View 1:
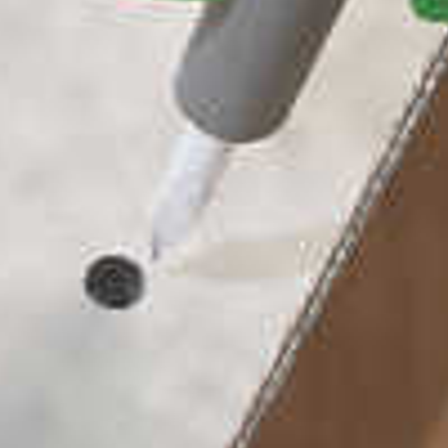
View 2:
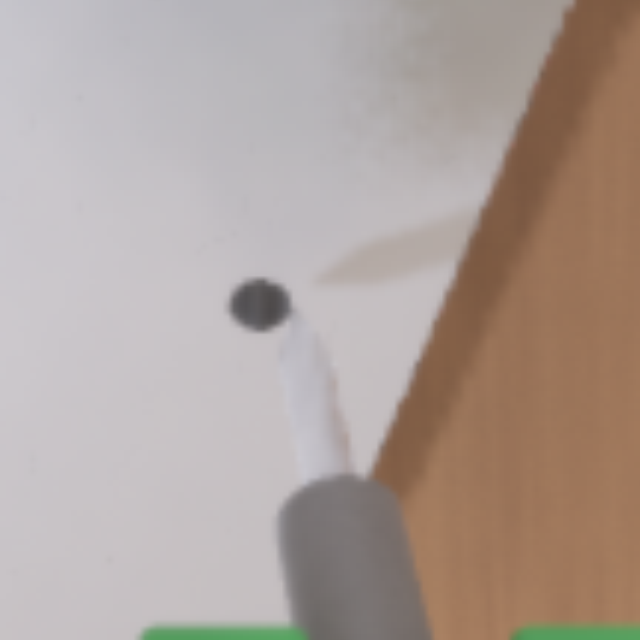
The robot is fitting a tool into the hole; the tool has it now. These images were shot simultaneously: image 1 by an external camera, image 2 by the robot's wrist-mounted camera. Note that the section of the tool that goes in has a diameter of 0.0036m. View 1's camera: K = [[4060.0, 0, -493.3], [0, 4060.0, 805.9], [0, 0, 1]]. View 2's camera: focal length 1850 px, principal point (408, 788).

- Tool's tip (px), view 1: (155, 256)
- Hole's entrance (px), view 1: (115, 282)
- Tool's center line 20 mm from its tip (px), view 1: (224, 108)
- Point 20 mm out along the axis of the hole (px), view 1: (157, 136)
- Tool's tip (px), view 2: (294, 310)
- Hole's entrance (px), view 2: (260, 305)
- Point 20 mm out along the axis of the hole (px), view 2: (269, 497)
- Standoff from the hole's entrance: 2.4 mm
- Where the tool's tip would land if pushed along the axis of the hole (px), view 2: (293, 290)
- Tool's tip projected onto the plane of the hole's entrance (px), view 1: (150, 272)
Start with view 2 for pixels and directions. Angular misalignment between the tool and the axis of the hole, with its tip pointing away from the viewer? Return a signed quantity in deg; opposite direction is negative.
+1
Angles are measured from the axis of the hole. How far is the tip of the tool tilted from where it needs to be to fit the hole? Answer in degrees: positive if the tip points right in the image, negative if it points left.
-5°
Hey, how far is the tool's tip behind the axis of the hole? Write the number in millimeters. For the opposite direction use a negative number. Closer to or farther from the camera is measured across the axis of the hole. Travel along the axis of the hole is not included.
-1.2
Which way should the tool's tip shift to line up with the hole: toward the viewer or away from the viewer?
Away
